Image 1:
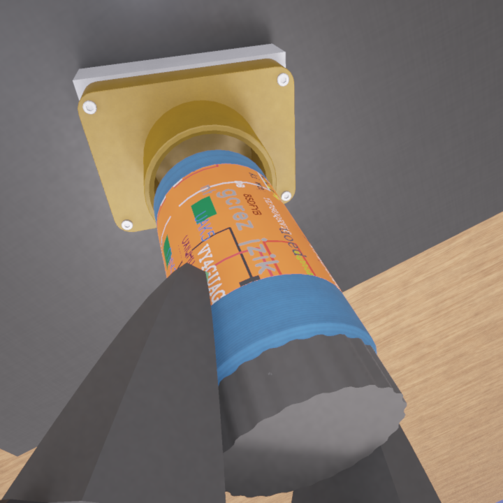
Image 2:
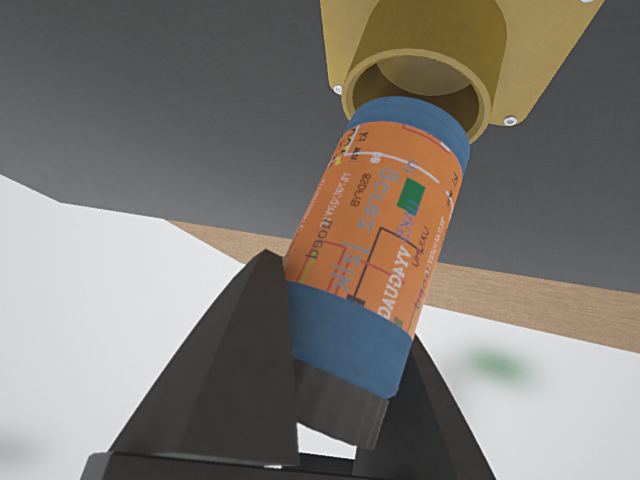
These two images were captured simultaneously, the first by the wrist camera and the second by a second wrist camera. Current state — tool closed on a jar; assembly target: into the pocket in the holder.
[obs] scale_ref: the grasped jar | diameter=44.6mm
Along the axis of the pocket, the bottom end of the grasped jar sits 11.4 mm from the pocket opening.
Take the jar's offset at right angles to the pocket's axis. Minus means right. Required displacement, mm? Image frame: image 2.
1.7 mm
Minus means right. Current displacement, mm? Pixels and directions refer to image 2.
-1.7 mm
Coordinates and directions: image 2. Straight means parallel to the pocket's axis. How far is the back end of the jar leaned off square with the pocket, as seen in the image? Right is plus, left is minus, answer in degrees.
-4°
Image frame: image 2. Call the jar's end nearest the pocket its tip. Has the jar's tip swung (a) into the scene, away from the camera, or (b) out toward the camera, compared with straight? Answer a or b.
a
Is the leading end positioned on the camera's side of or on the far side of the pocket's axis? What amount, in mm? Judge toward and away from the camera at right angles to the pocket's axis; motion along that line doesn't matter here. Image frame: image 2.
1.5 mm to the far side
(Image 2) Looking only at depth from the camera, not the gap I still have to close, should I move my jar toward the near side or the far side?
Toward the near side.
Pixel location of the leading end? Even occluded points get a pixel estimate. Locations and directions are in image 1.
(212, 202)
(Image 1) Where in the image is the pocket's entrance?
(212, 191)
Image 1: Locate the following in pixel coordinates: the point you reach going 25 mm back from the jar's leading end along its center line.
(228, 240)
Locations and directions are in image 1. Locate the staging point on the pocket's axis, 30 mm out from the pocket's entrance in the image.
(225, 230)
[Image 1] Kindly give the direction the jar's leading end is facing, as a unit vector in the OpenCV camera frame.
[-0.29, -0.62, 0.73]
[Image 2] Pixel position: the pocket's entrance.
(410, 113)
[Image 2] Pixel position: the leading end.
(406, 141)
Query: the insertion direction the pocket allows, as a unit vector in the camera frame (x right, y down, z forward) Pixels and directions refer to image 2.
[0.32, -0.90, 0.29]
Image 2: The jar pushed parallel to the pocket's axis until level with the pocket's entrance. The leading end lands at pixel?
(414, 116)
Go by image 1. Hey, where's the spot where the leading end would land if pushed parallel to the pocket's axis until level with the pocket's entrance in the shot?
(208, 188)
